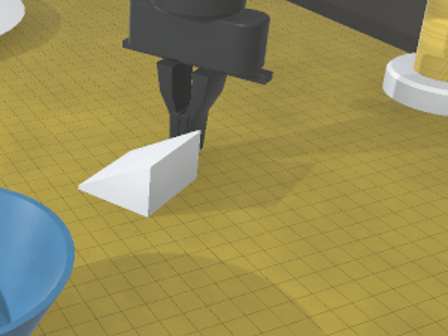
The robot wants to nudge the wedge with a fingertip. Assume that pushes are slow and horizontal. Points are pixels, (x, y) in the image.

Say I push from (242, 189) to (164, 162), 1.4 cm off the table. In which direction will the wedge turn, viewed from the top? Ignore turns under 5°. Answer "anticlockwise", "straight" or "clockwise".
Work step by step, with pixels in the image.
In the image, it goes mostly left.
The center of mass is at (148, 171).
The push's line passes above the center of mass.
Pushing left, above the center of mass, turns it counterclockwise.
Answer: anticlockwise
